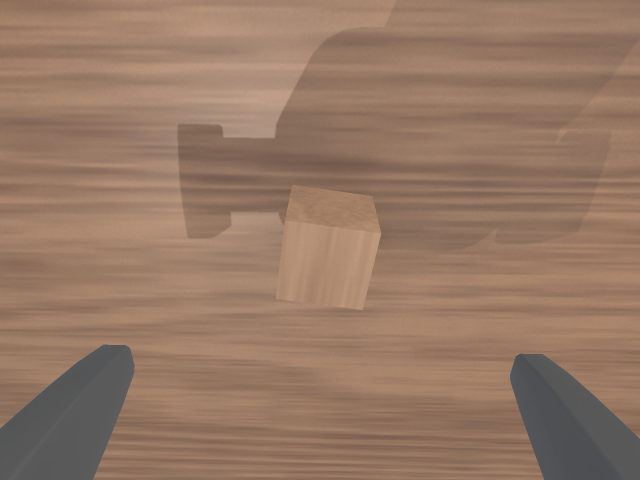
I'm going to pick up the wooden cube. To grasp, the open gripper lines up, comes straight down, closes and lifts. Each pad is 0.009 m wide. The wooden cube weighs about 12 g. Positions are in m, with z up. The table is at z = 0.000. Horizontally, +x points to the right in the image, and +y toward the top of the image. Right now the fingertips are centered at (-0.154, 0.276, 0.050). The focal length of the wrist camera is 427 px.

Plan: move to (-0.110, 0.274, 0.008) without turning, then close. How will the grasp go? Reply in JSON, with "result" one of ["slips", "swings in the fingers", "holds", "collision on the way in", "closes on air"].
{"result": "collision on the way in"}

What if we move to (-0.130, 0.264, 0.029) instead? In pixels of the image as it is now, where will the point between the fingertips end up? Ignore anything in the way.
(398, 339)

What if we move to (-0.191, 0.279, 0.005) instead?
(216, 260)

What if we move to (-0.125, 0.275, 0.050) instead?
(432, 365)

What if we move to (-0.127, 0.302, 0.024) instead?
(416, 224)
